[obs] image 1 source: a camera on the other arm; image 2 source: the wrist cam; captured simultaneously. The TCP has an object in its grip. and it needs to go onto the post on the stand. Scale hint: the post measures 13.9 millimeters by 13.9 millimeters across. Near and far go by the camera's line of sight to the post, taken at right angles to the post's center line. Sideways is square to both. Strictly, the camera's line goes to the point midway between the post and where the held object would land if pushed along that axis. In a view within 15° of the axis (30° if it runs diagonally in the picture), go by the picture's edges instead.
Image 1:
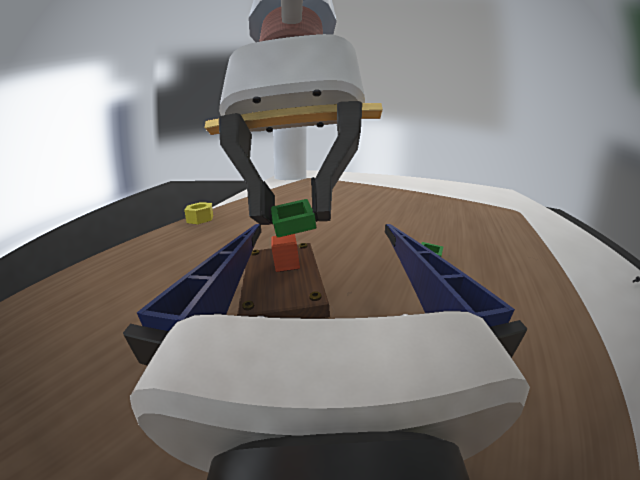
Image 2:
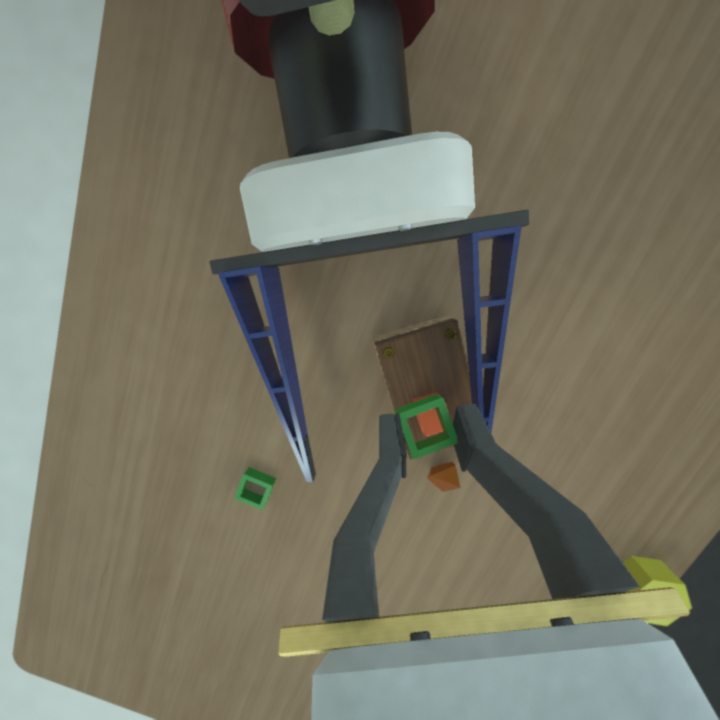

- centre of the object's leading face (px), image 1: [294, 224]
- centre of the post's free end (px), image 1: [283, 238]
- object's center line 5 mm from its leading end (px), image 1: [292, 215]
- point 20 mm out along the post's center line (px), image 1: [278, 204]
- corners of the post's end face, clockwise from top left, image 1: [272, 236], [293, 233], [294, 241], [272, 244]
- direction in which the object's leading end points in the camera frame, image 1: [0.14, 0.85, 0.51]
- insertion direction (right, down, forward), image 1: [0.09, 0.92, 0.38]
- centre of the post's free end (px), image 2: [435, 420]
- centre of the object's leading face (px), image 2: [423, 422]
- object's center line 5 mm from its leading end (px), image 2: [426, 426]
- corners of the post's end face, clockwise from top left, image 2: [420, 412], [444, 405], [450, 428], [426, 435]
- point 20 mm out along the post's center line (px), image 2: [448, 441]
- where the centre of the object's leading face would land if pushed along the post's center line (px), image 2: [418, 413]
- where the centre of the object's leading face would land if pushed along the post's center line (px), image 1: [296, 241]

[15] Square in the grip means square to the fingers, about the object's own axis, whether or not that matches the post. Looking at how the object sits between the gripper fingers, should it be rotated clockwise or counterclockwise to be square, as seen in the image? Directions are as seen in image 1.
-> Clockwise

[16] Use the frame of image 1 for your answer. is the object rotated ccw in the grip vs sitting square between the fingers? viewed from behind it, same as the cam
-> yes

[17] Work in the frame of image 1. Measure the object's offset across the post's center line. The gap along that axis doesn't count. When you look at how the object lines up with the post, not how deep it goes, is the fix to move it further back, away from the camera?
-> Yes

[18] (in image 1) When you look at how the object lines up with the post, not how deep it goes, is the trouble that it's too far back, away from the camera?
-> No

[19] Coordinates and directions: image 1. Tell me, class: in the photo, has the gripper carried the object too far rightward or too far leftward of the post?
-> It has carried it too far rightward.

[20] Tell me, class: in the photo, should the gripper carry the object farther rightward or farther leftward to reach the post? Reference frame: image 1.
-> It should carry it farther leftward.

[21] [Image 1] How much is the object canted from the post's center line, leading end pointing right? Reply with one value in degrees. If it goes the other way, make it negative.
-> +4

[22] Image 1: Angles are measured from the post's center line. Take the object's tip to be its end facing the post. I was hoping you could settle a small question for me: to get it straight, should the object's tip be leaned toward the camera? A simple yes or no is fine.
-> Yes

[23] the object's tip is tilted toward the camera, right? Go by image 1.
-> no

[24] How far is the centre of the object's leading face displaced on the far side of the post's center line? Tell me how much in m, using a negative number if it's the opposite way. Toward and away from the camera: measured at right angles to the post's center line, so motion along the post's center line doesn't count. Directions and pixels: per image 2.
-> -0.0073

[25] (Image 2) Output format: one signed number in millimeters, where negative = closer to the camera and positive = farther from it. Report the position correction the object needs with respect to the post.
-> 7.3
